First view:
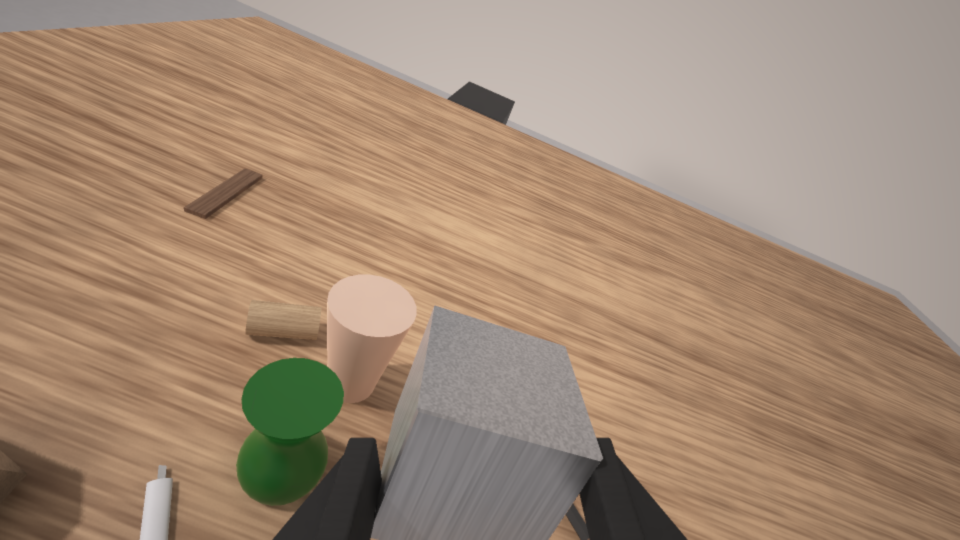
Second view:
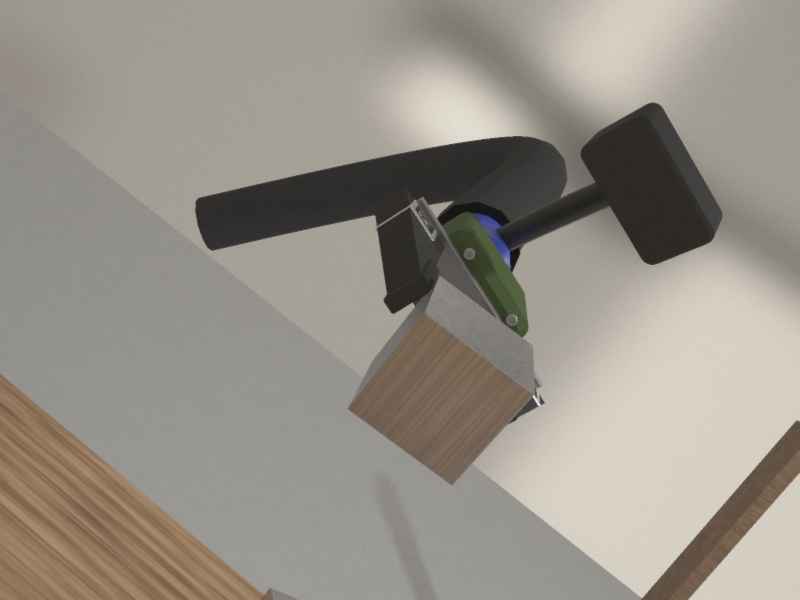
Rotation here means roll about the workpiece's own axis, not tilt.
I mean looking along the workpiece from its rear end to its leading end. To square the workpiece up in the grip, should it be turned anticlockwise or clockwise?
Anticlockwise
